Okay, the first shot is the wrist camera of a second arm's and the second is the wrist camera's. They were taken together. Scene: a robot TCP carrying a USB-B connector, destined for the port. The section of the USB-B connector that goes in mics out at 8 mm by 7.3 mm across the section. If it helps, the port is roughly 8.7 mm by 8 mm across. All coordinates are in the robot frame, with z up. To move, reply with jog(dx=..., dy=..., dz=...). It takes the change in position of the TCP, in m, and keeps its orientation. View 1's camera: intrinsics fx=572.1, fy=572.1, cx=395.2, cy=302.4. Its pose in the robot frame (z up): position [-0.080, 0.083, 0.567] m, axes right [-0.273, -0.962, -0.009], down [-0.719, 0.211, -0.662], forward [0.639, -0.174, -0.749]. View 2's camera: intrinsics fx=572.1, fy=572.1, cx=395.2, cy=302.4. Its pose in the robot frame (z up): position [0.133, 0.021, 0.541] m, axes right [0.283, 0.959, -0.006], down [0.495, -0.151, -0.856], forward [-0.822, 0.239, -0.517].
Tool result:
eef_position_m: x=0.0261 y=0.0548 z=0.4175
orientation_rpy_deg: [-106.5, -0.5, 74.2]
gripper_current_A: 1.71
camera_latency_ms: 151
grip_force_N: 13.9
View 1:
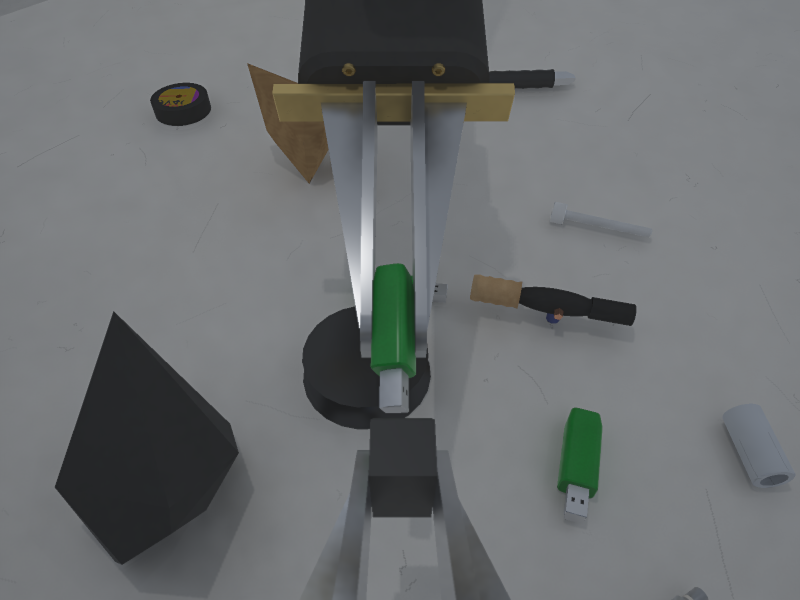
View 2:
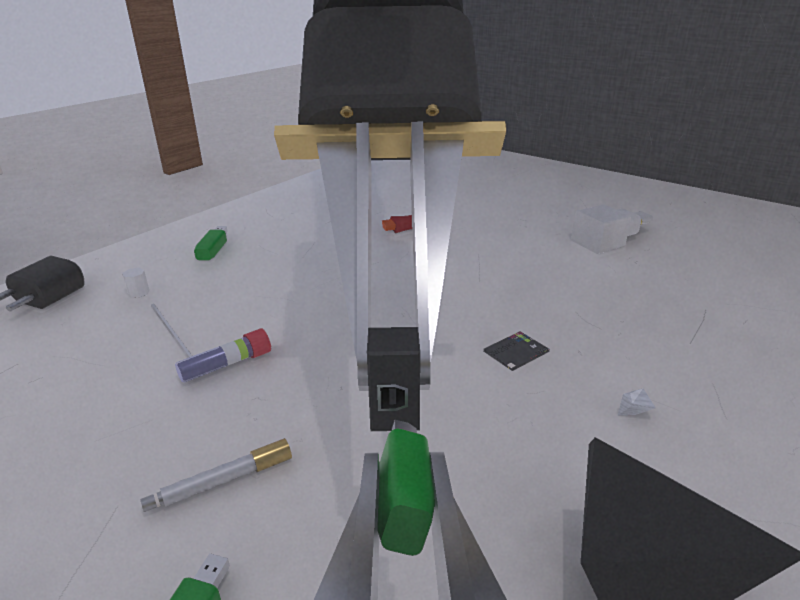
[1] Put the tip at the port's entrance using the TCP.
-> jog(dx=-0.0134, dy=0.0007, dz=0.0032)
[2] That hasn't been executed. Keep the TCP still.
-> jog(dx=0.0000, dy=0.0000, dz=0.0000)
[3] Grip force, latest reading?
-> 13.9 N
